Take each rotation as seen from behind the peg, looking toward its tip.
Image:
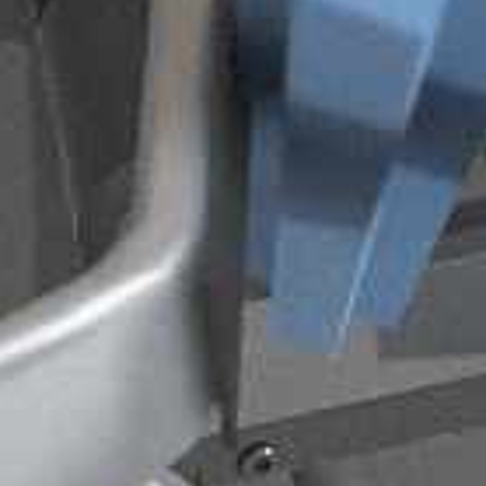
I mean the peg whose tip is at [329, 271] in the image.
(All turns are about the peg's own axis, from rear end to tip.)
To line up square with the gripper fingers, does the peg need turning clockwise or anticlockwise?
anticlockwise
